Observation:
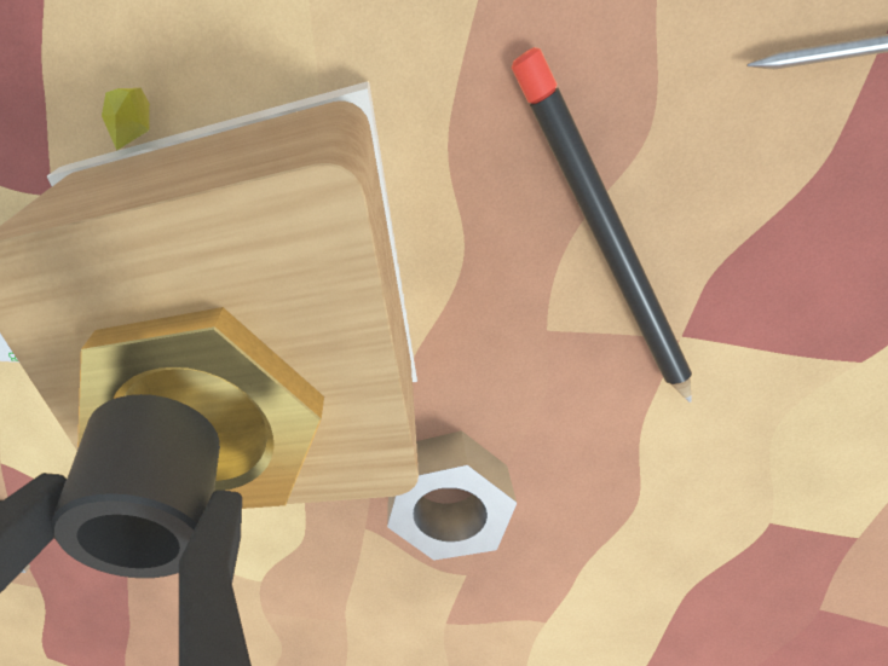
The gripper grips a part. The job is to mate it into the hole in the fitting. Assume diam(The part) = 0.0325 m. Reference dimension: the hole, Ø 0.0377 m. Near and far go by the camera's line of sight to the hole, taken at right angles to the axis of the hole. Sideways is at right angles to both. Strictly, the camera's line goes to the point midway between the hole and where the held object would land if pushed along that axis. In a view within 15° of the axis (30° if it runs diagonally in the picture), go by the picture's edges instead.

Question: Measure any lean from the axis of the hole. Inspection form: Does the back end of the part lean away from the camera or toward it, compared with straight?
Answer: The back end leans 3° away from the camera.

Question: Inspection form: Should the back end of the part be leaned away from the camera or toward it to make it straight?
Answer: The back end should be leaned 3° toward the camera.

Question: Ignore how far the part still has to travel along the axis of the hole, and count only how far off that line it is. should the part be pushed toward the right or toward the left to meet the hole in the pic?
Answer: toward the right

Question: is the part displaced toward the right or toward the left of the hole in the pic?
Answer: toward the left

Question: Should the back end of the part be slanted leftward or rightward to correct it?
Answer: It should be slanted leftward.

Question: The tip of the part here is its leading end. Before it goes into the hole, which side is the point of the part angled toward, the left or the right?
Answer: It's angled toward the left.

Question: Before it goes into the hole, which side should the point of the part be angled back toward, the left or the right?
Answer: It should be angled back toward the right.
